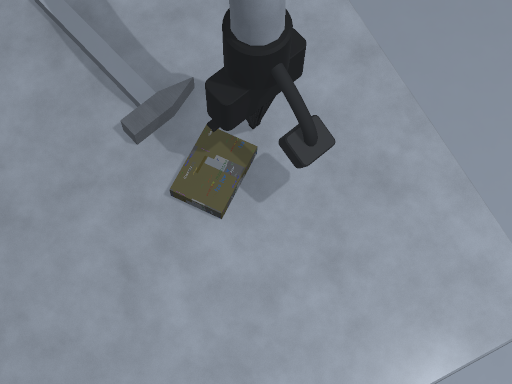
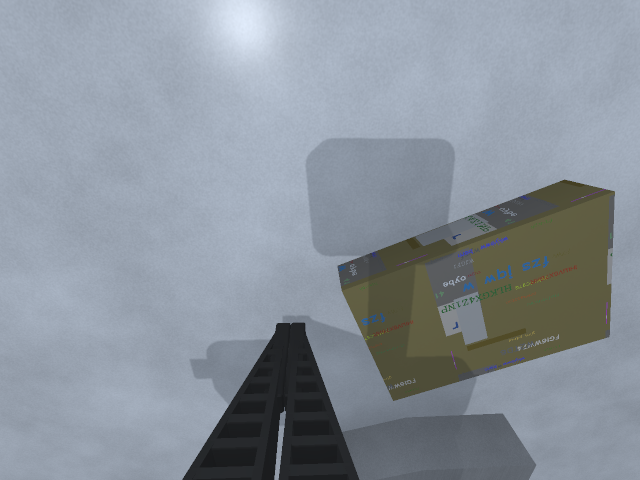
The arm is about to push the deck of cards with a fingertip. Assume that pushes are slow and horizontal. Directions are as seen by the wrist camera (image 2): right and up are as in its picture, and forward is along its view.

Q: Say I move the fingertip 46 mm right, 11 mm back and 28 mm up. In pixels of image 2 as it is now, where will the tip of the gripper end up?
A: [410, 265]

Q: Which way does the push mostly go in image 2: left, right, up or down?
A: right

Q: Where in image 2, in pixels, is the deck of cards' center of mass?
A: [470, 300]

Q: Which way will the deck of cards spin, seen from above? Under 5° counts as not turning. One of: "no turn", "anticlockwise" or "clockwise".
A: clockwise

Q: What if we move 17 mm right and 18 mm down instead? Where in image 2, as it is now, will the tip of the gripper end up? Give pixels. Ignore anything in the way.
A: [332, 373]

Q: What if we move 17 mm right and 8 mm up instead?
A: [330, 310]

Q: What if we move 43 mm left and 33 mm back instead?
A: [135, 366]
